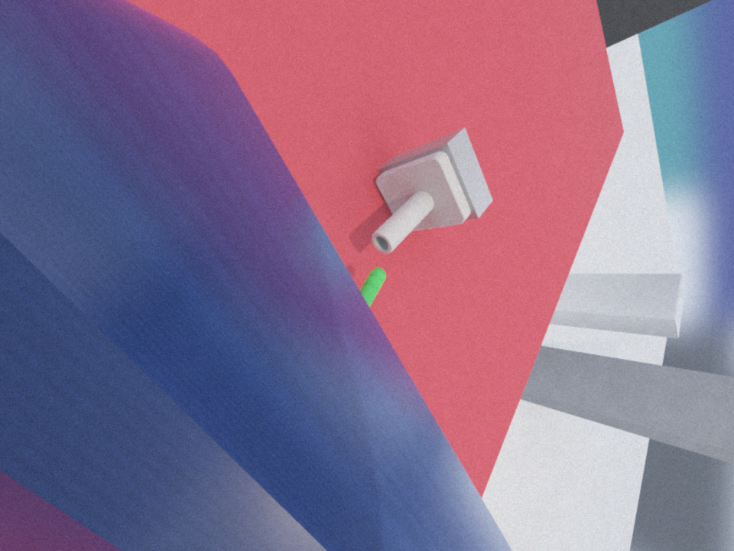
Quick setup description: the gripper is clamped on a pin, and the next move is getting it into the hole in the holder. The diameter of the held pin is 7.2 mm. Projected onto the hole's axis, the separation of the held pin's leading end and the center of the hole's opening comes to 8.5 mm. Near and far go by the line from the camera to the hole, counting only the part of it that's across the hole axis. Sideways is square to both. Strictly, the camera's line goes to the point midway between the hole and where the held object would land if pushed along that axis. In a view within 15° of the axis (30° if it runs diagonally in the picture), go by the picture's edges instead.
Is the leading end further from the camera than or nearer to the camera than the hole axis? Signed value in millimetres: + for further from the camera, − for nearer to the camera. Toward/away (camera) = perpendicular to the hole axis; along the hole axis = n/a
2.7

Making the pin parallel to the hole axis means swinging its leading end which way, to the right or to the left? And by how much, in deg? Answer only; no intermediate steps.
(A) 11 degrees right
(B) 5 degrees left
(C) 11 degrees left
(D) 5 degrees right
A

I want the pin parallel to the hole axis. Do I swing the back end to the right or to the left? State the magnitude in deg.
Left, 11 degrees
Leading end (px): (381, 269)
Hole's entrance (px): (381, 243)
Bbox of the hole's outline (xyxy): [374, 236, 388, 250]
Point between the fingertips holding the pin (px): (354, 313)
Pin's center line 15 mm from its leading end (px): (366, 295)
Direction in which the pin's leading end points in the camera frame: [0.44, -0.72, 0.54]
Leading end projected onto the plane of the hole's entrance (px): (391, 258)
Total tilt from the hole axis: 11 degrees
